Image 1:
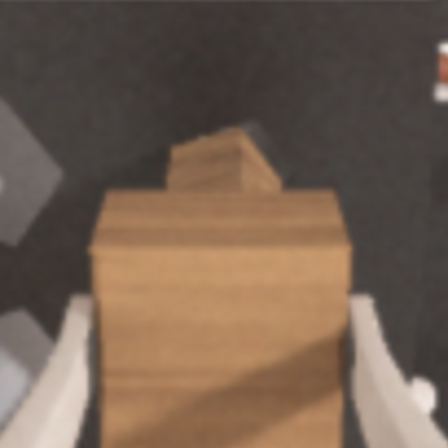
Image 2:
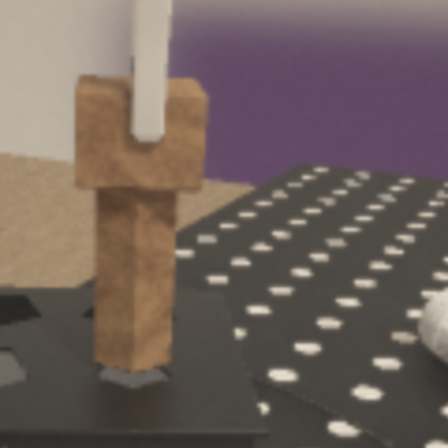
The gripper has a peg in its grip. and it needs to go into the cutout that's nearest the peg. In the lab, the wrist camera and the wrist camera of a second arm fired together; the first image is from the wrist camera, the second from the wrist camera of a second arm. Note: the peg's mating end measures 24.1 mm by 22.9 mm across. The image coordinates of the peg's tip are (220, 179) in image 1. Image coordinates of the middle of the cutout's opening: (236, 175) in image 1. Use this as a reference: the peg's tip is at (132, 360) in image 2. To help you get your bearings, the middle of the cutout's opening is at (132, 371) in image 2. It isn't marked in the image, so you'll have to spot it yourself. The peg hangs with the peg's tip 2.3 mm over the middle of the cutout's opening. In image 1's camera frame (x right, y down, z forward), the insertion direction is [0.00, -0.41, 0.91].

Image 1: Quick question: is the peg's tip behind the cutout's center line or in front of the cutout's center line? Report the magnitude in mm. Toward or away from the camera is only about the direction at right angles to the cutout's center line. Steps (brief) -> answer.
Image 1: tip at (220, 179), cutout at (236, 175)
Image 2: tip at (132, 360), cutout at (132, 371)
Let g be the gap along the axis, d the offset away from image 1's camera, and s the offset to the right in image 1
s ≈ -3.4 mm
In image 1 it looks 0.7 mm out along the axis: 0.31 g + 0.95 d + 0.02 s = 0.7
In image 2 it looks 3.5 mm out along the axis: 0.92 g - 0.02 d - 0.4 s = 3.5
Solving: g = 2.3 mm, d = 0.0 mm
Answer: 0.0 mm

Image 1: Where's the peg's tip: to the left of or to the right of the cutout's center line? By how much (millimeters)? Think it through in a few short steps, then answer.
Tip at (220, 179), cutout at (236, 175)
Gap along the axis ≈ 2.3 mm
Pushed straight in, it lands at (220, 176)
Its miss has a component of 15.4 px to the left
Scale that way ≈ 4.59 px/mm
Offset = 15.4 / 4.59 = 3.4 mm
Answer: Left, 3.4 mm
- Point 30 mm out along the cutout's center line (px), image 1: (238, 224)
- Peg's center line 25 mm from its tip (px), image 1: (220, 220)
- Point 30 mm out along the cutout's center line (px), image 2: (135, 281)
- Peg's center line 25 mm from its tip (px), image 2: (133, 285)
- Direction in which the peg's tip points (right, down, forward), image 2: [-0.03, 0.88, 0.47]
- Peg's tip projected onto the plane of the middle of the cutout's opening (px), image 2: (131, 367)

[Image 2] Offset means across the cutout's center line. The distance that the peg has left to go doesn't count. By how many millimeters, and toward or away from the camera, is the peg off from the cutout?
3.4 mm away from the camera.

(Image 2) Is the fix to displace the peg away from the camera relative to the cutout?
No
